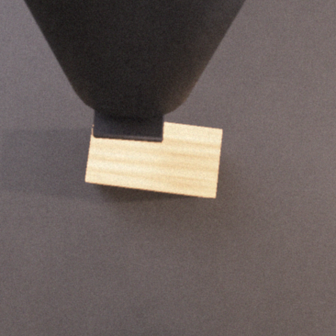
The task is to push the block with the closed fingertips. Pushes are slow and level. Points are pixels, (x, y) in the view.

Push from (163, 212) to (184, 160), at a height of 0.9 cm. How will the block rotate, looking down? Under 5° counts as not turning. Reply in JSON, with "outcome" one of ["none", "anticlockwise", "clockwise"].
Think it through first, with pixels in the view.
In the view, it goes mostly up.
The center of mass is at (151, 159).
The push's line passes right of the center of mass.
Pushing up, right of the center of mass, turns it counterclockwise.
Answer: {"outcome": "anticlockwise"}
